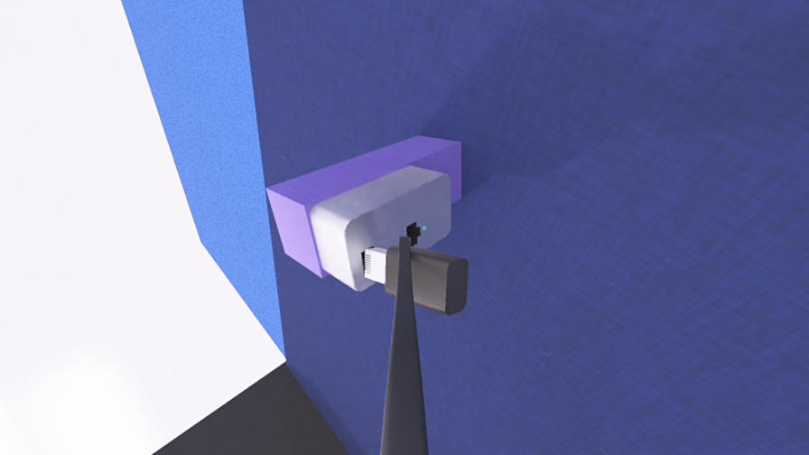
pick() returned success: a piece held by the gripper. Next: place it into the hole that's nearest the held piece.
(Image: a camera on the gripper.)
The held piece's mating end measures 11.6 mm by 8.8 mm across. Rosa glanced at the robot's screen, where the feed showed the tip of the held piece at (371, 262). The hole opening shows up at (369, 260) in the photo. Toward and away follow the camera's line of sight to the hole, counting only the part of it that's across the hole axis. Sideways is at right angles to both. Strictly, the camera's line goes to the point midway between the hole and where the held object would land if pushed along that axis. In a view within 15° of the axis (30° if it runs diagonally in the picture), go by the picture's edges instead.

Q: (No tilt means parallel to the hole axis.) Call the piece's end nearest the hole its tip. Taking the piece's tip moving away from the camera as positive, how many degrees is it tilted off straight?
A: 6.6°
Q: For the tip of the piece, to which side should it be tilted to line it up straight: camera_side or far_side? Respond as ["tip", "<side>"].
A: ["tip", "camera_side"]
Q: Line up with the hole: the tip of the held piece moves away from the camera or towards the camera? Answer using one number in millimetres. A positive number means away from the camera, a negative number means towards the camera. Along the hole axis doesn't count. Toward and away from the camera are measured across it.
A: 0
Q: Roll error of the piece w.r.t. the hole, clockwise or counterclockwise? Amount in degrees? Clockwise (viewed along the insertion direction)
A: clockwise, 20.0 degrees
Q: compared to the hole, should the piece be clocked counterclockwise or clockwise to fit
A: counterclockwise
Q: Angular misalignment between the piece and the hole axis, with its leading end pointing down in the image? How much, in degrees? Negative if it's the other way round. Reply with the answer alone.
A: 8.0
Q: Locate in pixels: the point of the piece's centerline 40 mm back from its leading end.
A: (447, 284)
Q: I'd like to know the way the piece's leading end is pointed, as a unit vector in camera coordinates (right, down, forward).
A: [-0.71, -0.11, 0.70]
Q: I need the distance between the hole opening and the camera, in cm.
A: 14.3 cm
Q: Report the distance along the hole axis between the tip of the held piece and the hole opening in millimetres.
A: 1 mm
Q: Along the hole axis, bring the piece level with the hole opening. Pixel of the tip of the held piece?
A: (369, 260)
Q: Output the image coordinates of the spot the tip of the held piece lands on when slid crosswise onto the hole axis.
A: (371, 261)
